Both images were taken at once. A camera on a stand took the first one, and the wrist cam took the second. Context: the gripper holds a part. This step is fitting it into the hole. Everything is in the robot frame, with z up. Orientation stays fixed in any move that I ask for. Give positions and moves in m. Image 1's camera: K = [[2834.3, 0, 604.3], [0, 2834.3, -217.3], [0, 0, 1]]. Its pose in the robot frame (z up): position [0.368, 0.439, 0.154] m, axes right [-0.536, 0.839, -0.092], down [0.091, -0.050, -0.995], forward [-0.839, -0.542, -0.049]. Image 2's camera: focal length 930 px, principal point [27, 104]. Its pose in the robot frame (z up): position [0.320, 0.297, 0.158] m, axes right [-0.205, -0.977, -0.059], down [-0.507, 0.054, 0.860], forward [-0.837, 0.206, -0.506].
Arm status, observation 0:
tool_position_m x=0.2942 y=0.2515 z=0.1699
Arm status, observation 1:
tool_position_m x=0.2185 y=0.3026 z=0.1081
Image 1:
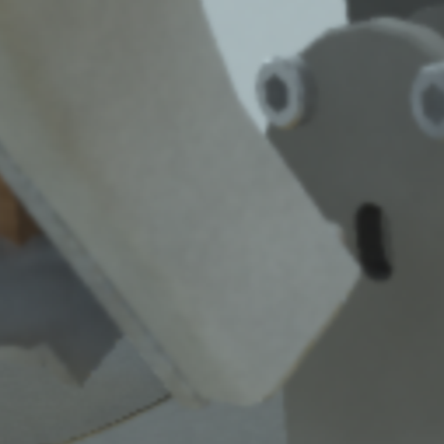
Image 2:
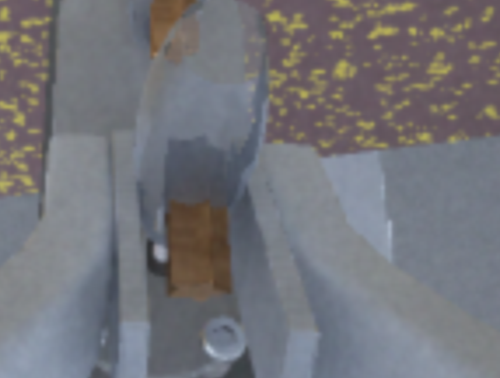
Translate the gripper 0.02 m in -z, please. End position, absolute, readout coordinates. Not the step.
x=0.2185 y=0.3026 z=0.0881
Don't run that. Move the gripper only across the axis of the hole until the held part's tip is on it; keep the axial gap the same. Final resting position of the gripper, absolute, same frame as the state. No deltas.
x=0.2185 y=0.3026 z=0.1081
